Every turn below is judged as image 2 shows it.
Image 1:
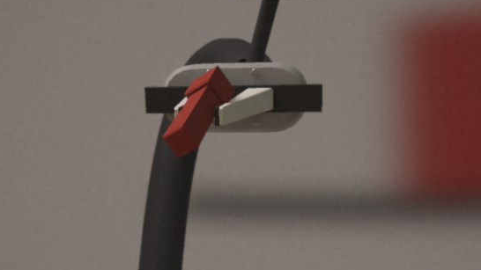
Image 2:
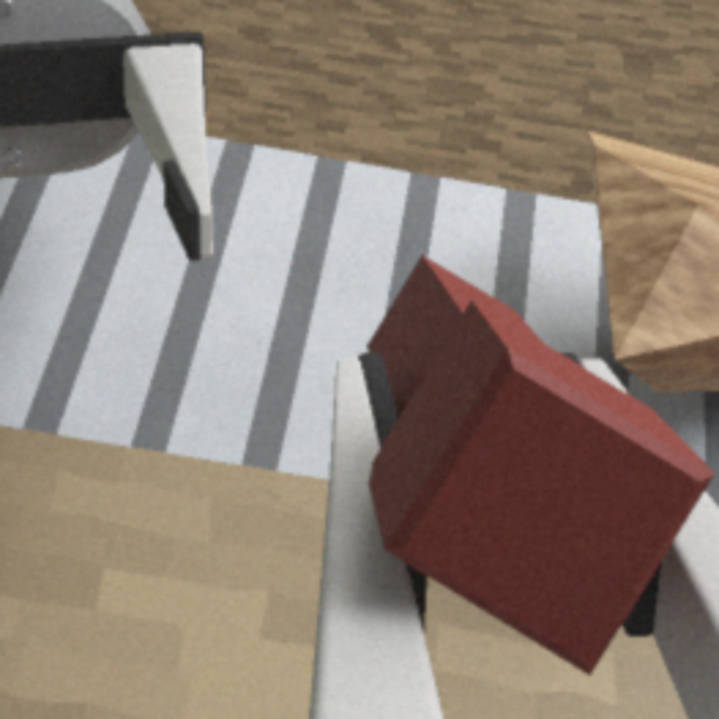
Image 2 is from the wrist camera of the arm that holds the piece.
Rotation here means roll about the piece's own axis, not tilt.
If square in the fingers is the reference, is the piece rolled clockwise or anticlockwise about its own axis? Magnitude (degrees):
Clockwise, 31°
